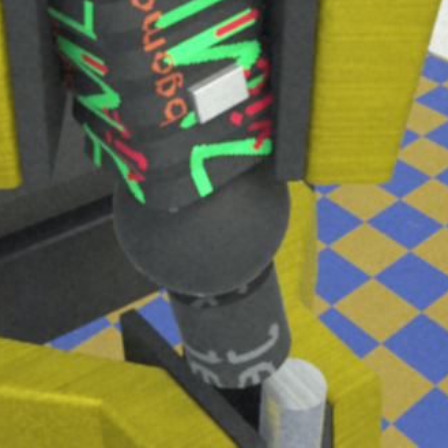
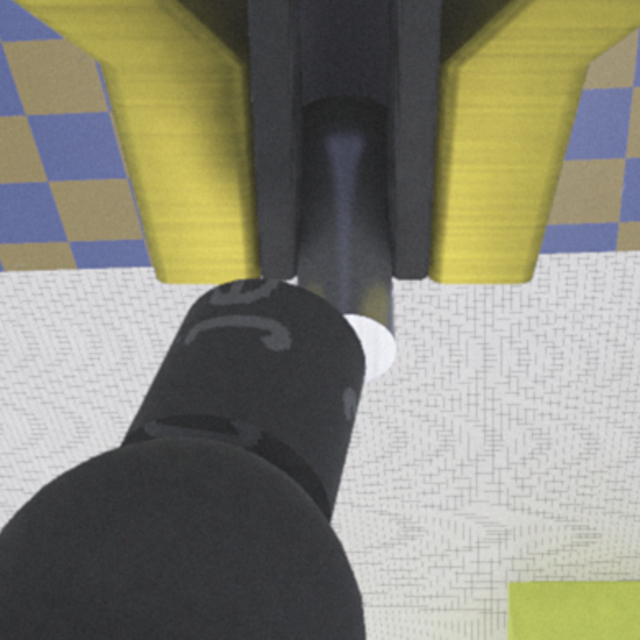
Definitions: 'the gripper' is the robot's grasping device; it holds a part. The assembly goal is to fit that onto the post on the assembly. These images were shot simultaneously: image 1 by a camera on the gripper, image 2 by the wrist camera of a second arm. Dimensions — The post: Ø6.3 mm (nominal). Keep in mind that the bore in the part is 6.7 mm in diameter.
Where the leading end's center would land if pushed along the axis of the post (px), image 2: (277, 303)
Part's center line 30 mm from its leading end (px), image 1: (169, 89)
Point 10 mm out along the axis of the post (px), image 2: (344, 494)

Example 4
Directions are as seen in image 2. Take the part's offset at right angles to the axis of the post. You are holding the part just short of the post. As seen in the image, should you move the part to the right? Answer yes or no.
Yes

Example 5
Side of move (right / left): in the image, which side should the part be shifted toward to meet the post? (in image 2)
Right

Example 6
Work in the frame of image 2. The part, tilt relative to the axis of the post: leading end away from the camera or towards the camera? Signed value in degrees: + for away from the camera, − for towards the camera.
7
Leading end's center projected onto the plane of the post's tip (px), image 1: (237, 372)
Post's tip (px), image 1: (294, 383)
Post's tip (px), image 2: (344, 350)
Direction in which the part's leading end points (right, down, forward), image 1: [0.24, 0.87, 0.42]

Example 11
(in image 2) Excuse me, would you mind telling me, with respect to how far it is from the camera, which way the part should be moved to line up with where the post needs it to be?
Farther from the camera

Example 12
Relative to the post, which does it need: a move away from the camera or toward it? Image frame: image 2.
away
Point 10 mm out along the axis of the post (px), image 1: (300, 308)
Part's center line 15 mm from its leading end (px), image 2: (189, 582)
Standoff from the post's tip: 3.7 mm
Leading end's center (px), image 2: (273, 352)

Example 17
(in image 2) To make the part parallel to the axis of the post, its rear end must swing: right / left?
Right

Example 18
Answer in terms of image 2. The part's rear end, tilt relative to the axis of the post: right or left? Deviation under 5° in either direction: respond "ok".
Left
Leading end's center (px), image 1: (238, 345)

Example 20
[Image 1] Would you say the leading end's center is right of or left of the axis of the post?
Left
